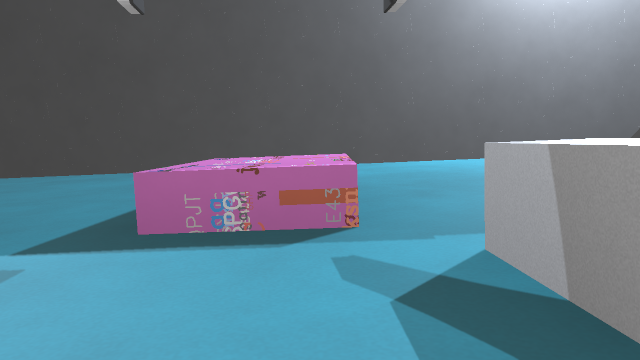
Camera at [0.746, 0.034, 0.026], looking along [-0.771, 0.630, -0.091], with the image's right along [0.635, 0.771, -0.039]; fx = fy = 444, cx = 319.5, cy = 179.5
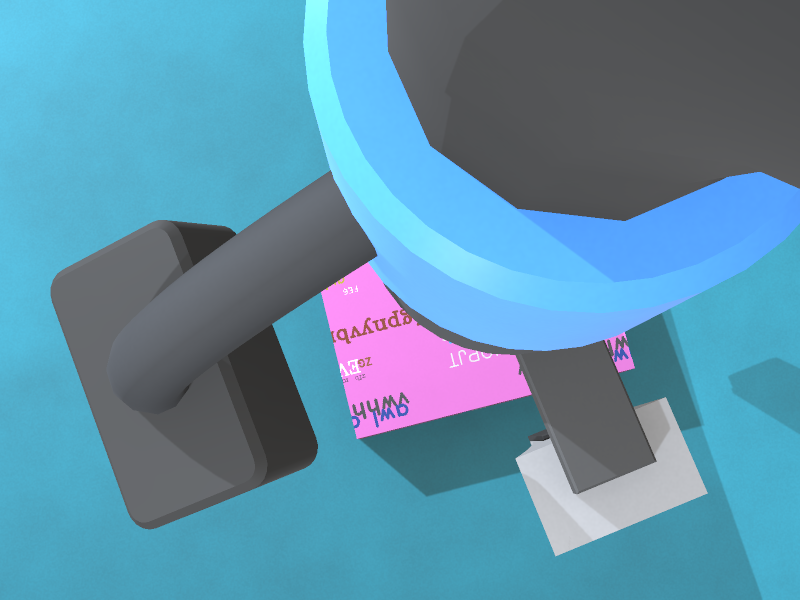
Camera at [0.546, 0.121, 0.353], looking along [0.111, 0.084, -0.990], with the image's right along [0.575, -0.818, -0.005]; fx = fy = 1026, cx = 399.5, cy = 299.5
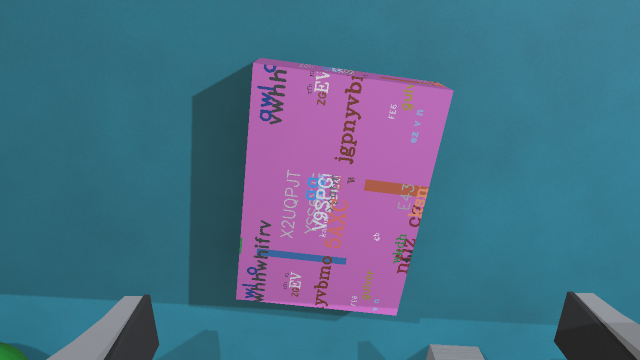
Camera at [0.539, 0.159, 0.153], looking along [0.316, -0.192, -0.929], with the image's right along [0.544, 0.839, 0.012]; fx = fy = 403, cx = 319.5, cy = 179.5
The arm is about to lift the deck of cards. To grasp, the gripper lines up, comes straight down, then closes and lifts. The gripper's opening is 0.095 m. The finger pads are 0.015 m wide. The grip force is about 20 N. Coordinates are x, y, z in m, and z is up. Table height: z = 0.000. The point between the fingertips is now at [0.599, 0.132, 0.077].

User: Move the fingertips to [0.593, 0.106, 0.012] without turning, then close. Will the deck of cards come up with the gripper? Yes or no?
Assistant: No

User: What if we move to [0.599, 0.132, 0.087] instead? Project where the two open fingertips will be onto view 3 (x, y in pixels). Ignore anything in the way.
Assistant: [137, 353] and [586, 349]
